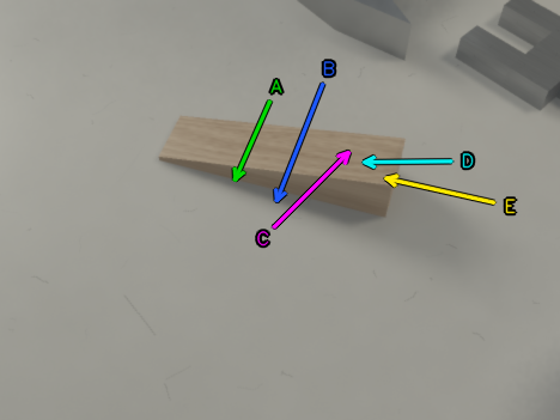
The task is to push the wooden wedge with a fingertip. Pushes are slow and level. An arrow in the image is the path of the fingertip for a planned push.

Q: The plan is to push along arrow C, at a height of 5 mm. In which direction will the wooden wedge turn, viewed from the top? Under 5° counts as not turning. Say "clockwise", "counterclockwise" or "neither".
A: counterclockwise
